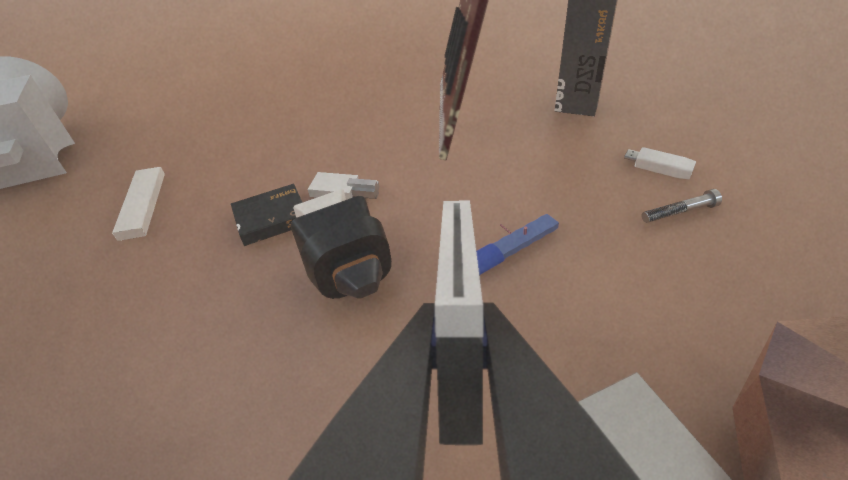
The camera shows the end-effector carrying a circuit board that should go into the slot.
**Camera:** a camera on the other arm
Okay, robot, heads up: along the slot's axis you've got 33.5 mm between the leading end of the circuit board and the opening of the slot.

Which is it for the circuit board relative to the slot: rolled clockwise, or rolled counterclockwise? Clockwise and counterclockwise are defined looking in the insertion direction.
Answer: counterclockwise

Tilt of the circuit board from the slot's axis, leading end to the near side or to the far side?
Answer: far side

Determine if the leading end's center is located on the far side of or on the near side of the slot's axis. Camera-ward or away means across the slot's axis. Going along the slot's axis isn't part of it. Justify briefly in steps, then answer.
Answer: Leading end at [442, 113], slot at [457, 237]
Gap along the axis ≈ 33.5 mm
Pushed straight in, it lands at [445, 233]
Its miss has a component of 4.3 px to the far side
Scale that way ≈ 1.07 px/mm
Offset = 4.3 / 1.07 = 4.0 mm
Answer: far side

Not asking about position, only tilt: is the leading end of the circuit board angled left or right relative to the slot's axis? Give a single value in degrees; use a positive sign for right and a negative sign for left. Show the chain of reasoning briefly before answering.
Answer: Leading end at [442, 113]
20 mm back along its center line: [461, 34]
If it were straight, that would be at [440, 31]
The difference has a component of 21.3 px right
At about 4.0 px/mm, that's 21.3 / 4.0 = 5.3 mm
Its back end leans asin(5.3 / 20) = 15° that way, so its leading end points left
Answer: -15
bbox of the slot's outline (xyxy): [452, 203, 464, 295]
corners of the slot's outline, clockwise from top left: [453, 204], [460, 203], [464, 295], [452, 295]
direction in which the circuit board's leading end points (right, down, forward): [-0.23, 0.86, 0.45]
